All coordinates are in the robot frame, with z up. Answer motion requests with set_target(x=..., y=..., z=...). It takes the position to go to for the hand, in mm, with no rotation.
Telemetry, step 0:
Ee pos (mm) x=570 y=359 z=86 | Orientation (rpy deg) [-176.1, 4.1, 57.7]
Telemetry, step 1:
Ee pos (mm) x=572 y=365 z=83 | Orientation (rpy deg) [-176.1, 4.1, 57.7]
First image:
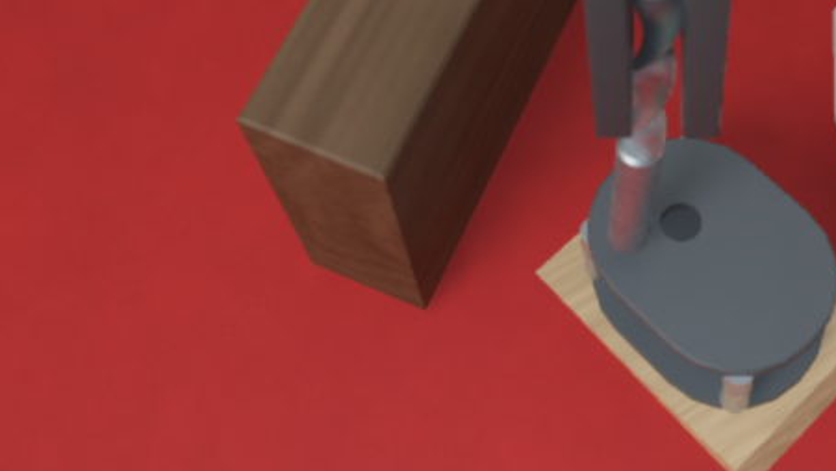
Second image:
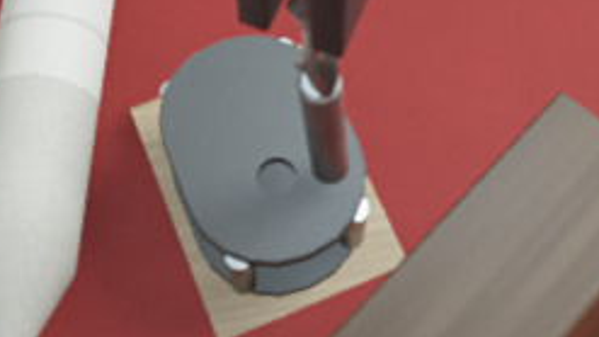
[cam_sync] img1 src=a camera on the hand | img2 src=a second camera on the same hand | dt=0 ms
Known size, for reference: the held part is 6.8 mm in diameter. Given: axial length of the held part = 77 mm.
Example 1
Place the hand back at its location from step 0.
set_target(x=570, y=359, z=86)
